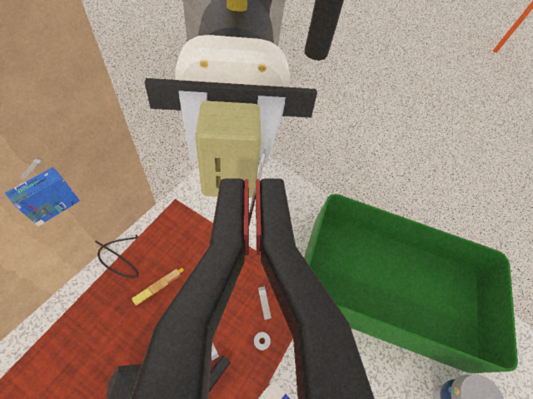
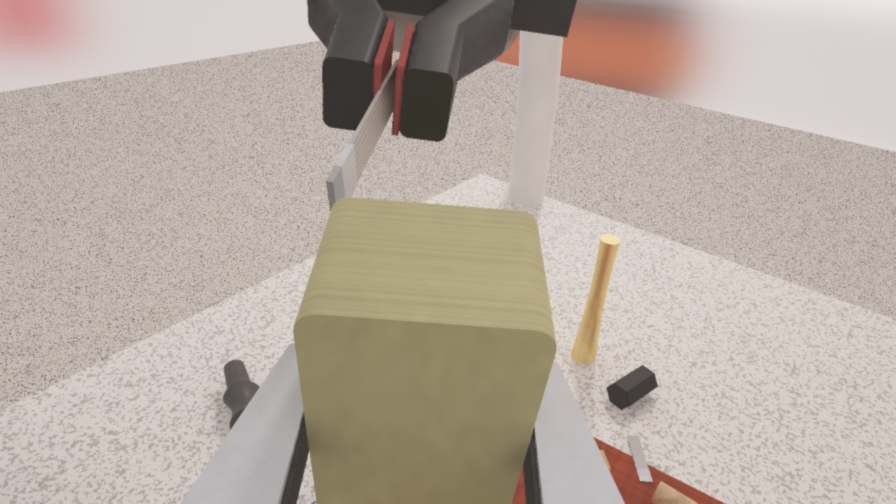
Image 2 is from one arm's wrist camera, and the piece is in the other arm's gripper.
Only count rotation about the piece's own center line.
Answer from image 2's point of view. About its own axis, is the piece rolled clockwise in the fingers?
No
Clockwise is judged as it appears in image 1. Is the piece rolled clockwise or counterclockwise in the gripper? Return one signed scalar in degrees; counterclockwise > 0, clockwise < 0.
-5.4
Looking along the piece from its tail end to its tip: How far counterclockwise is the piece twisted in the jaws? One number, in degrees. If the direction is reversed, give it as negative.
-5.4
